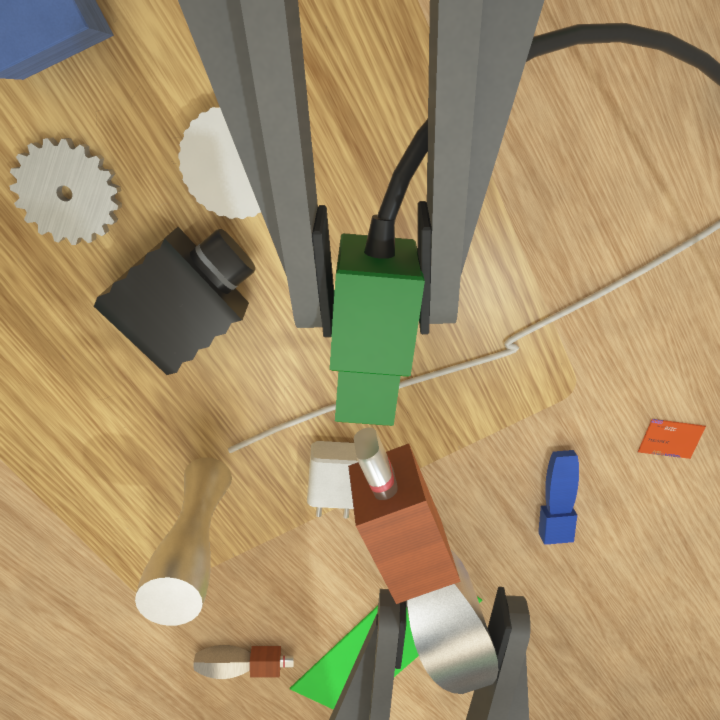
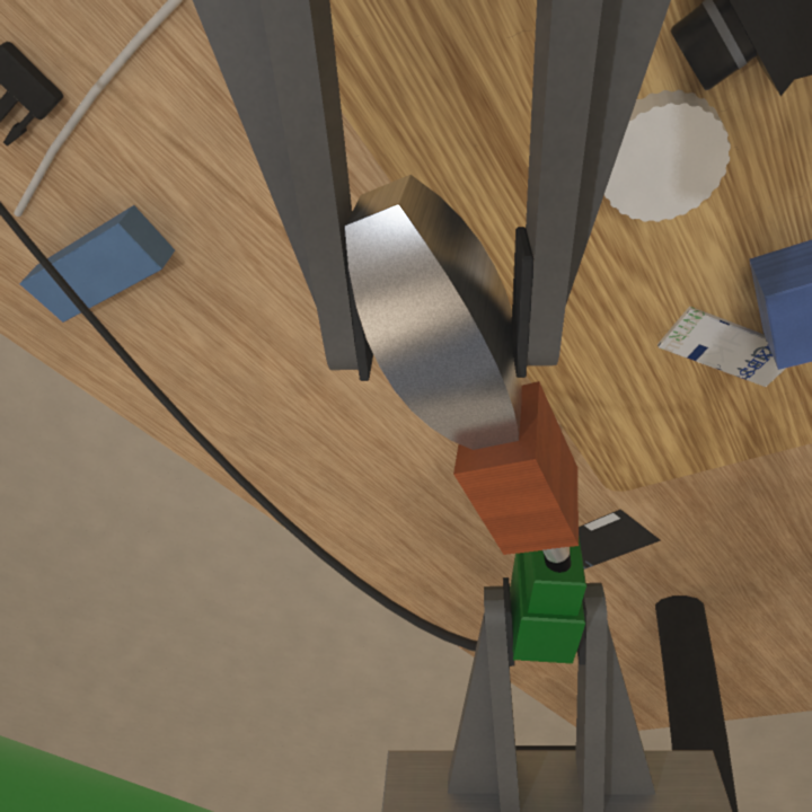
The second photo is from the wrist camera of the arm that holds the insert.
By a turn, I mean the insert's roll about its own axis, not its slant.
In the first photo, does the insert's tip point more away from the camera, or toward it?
Toward
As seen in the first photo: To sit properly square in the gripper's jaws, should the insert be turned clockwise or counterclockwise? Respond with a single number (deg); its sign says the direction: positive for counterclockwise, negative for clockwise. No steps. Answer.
-8
